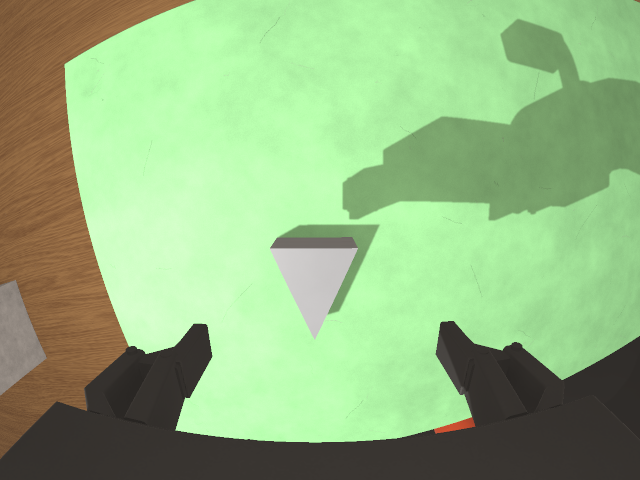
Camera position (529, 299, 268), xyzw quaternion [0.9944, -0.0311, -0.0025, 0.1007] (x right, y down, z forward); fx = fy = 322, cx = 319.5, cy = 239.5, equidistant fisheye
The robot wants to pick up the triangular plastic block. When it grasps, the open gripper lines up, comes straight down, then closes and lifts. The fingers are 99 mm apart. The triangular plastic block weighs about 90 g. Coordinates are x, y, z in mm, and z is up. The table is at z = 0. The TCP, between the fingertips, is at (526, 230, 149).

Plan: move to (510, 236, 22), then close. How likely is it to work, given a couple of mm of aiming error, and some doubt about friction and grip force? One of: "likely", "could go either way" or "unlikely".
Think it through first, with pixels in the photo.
Open fingertips: (239, 256) and (363, 255)
Their height above the table: 22 mm
Way in: clear.
The fingers overlap it by 19 mm from their tips.
Width at the pads: 61 mm
Once gripped, the pads press on it about 10° from head-on.
Weight: about 90 g
Center of mass: (314, 272), 14 mm horizontally from the middle of where it's gripped
The pads can hold that.
Answer: likely

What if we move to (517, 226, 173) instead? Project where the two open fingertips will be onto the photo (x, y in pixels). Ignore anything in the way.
(171, 378) and (431, 381)

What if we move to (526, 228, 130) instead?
(223, 326) and (424, 324)

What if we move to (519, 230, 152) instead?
(191, 343) and (422, 344)

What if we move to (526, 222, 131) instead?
(224, 337) and (424, 335)
